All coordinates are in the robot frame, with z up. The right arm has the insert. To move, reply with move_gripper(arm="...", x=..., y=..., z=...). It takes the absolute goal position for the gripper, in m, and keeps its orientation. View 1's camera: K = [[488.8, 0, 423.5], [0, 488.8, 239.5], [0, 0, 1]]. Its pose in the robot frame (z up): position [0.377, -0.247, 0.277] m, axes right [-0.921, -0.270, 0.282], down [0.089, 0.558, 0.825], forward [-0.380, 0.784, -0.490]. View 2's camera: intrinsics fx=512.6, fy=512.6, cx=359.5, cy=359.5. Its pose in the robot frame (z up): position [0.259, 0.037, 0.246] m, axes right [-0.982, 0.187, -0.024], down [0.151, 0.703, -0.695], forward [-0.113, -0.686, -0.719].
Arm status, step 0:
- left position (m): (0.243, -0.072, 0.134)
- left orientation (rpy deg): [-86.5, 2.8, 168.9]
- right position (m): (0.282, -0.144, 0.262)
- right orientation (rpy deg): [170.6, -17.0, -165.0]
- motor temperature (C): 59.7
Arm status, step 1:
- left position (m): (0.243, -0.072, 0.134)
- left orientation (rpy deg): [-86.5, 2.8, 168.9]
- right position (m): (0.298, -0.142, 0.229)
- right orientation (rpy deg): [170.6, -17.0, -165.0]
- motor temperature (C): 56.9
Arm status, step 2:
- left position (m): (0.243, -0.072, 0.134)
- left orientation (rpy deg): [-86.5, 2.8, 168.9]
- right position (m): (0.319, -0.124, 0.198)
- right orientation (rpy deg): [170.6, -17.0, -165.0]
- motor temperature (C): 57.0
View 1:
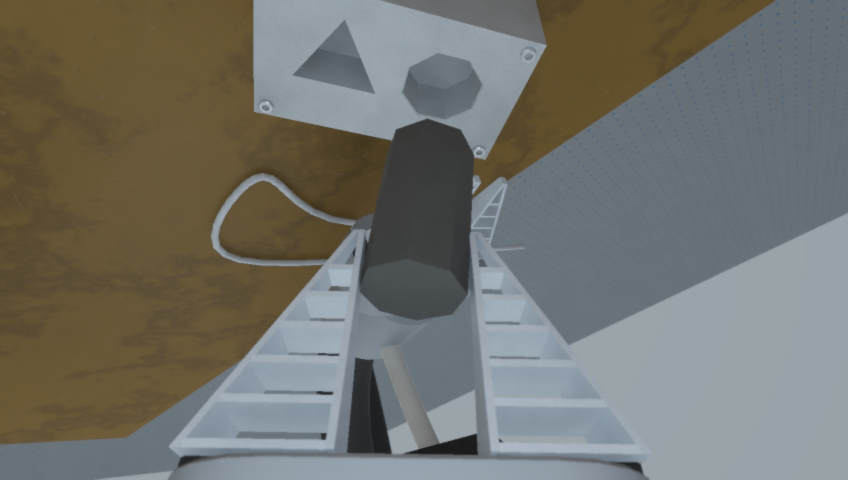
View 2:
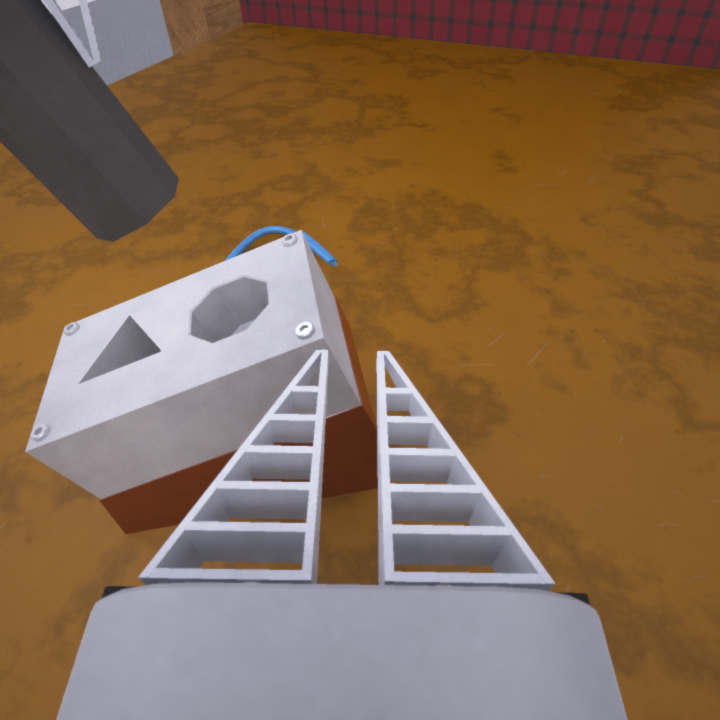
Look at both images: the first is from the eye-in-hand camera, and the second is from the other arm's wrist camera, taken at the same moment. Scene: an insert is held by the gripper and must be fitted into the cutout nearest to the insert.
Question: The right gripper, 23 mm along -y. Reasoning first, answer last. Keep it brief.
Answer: Now at (0.319, -0.124, 0.198)
Move by (0.000, -0.023, 0.000)
x: 0.319 + 0.000 = 0.319
y: -0.124 - 0.023 = -0.147
z: 0.198 + 0.000 = 0.198
Answer: move_gripper(arm="right", x=0.319, y=-0.147, z=0.198)
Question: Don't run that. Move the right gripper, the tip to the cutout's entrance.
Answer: move_gripper(arm="right", x=0.299, y=-0.120, z=0.156)
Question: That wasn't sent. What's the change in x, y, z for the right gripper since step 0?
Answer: (0.037, 0.020, -0.064)
